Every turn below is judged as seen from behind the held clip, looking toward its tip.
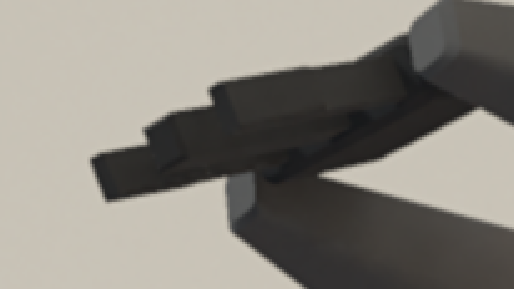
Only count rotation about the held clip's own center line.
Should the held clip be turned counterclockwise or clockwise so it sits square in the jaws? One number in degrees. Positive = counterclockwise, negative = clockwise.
-9
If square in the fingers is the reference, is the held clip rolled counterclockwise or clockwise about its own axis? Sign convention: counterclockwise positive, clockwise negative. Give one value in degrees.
9
